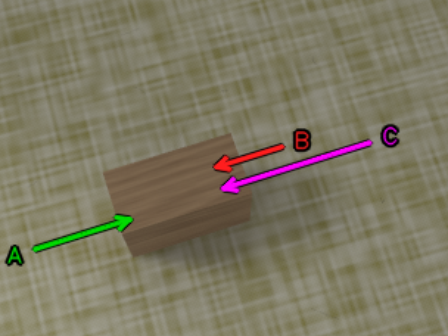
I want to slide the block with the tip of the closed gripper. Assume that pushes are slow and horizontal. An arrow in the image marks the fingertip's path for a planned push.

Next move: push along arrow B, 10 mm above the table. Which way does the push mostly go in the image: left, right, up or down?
left

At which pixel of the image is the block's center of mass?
(180, 197)

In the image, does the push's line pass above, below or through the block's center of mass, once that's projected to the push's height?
Above it

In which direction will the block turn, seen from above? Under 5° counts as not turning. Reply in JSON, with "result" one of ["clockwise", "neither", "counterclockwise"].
{"result": "counterclockwise"}
